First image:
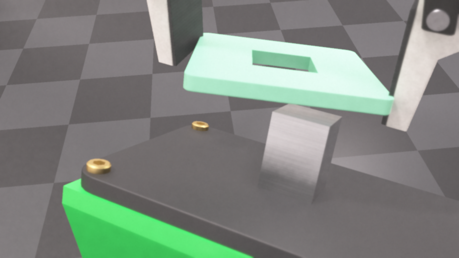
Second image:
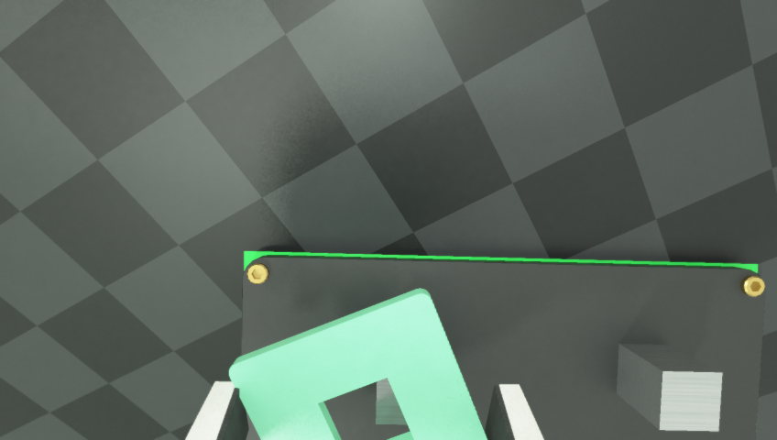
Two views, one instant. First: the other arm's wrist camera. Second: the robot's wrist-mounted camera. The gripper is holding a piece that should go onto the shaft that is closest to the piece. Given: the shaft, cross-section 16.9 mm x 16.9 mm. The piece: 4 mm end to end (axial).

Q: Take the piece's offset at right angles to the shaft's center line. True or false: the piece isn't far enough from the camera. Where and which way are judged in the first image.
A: False
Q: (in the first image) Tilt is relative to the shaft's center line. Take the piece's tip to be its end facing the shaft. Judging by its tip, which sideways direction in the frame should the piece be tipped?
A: Left
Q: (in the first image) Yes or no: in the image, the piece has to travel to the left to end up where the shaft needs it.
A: No
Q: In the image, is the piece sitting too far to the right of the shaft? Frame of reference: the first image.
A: No
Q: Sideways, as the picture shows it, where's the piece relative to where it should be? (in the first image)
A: Too far left
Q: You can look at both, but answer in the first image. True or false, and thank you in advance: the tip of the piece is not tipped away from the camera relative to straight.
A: False
